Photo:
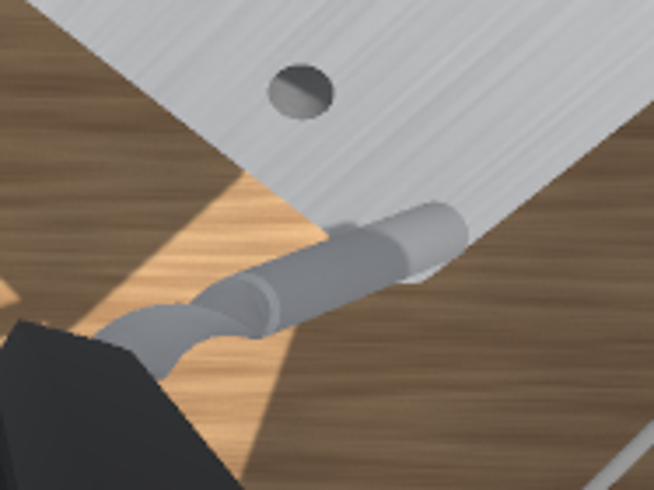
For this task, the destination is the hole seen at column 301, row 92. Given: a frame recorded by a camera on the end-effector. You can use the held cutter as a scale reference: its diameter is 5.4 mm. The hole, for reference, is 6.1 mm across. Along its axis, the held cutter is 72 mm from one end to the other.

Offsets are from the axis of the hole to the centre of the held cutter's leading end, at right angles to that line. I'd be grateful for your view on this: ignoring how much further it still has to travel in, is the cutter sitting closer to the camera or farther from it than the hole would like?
farther

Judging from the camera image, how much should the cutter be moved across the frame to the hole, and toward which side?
11.8 mm toward the left

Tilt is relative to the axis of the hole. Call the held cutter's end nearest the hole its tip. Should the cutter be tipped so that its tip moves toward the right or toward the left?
Its tip should move toward the left.

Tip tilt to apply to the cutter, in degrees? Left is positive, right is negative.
+27°

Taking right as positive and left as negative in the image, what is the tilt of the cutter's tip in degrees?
27°

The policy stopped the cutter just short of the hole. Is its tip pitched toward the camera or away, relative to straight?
Its tip is pitched away from the camera.

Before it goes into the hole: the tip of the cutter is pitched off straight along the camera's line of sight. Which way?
Away from the lens
